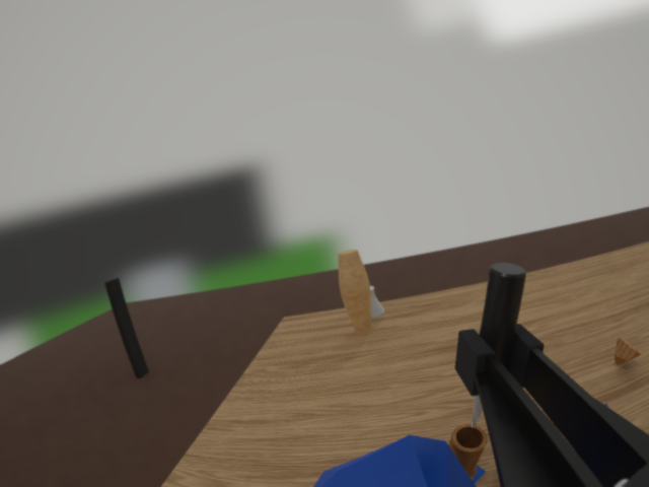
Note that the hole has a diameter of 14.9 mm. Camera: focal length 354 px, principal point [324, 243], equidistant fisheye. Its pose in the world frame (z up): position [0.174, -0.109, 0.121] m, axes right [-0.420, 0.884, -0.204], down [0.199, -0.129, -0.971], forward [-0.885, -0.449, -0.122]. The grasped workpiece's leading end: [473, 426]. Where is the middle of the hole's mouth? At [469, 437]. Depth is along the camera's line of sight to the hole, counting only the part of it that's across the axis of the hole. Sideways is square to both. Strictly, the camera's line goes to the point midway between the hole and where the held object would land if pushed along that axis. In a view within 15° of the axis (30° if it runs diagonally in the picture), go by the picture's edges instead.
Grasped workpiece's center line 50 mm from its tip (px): [493, 348]

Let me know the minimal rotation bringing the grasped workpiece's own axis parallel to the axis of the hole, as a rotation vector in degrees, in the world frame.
[-2, 6, -1]

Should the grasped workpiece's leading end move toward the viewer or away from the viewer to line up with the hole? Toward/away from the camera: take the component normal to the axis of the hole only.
Toward
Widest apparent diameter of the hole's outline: 27 px
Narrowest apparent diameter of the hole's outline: 21 px
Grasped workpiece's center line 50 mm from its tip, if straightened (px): [496, 354]
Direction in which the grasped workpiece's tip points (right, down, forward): [0.02, 0.96, 0.27]

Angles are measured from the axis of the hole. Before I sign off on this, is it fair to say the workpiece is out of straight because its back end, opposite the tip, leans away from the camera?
Yes

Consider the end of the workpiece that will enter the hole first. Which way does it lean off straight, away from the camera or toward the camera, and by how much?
Toward the camera, 5°
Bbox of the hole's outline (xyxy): [456, 426, 483, 448]

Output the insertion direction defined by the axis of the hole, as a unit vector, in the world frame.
[-0.16, -0.26, -0.95]

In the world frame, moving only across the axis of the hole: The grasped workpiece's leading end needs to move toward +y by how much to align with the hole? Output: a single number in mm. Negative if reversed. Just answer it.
-0.6
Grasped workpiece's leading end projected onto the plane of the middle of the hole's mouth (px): [471, 429]

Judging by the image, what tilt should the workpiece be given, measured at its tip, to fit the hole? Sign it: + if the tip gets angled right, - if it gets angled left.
-3°

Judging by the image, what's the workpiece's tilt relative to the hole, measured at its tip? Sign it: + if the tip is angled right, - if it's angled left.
3°
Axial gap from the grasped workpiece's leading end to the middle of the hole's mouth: 3.0 mm
